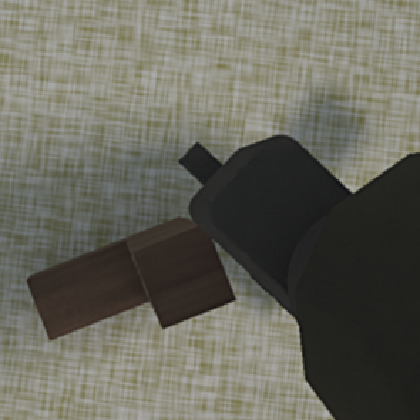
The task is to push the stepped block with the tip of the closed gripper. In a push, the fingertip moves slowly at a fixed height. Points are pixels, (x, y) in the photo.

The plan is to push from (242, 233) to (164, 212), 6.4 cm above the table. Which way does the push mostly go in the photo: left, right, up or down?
left

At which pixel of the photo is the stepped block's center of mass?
(144, 271)

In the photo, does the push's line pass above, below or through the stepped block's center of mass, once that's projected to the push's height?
Above it

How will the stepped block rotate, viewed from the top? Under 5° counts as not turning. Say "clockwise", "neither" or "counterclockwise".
counterclockwise
